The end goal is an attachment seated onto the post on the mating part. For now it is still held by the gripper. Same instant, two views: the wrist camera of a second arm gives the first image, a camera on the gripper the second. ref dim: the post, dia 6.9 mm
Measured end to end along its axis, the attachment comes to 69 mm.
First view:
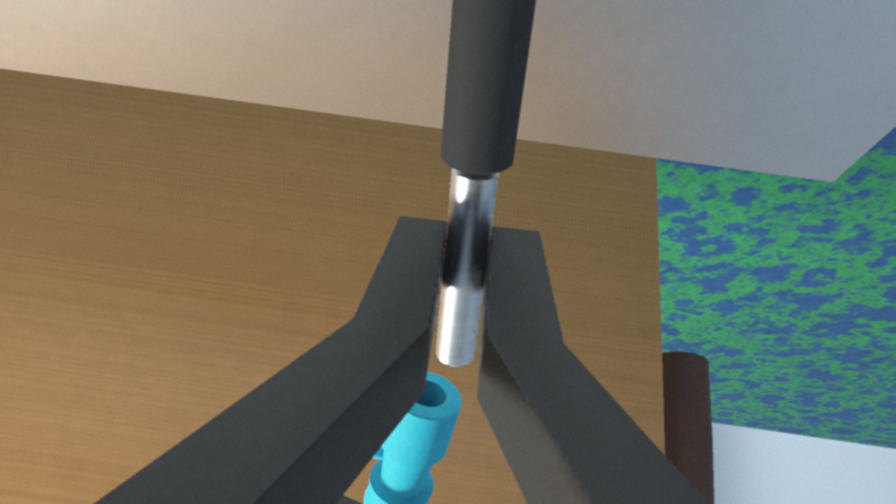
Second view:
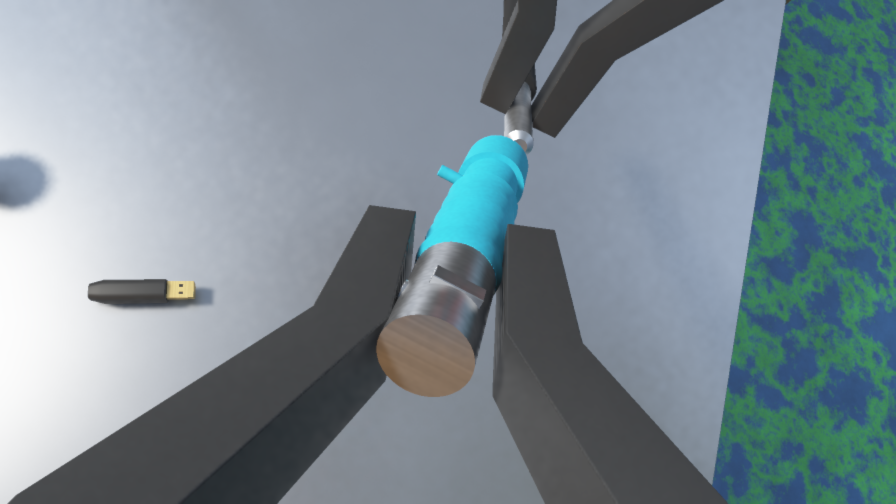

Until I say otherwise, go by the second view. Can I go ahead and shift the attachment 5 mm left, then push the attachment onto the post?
Not yet. That move goes the wrong way. Tilt the attachment's back end 6° right and 8° to the far side, pivoting on its leading end. Move the attachment 5 mm right. Then push it straight on.
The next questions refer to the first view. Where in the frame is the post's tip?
(454,359)
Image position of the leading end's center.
(427,393)
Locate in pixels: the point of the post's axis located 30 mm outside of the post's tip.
(441,475)
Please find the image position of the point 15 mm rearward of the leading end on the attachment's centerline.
(410,451)
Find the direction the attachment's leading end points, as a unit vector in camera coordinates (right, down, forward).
[0.24, -0.88, -0.42]
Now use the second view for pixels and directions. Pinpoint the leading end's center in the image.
(497,165)
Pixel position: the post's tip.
(518,146)
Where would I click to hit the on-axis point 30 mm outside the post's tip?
(519,214)
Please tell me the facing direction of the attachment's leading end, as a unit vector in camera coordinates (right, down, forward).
[0.19, -0.44, 0.88]
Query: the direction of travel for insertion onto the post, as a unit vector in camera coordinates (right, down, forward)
[0.08, -0.57, 0.82]
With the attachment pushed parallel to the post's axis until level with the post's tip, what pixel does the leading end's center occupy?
(498,145)
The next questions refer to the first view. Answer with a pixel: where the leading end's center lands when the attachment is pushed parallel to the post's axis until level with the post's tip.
(430,350)
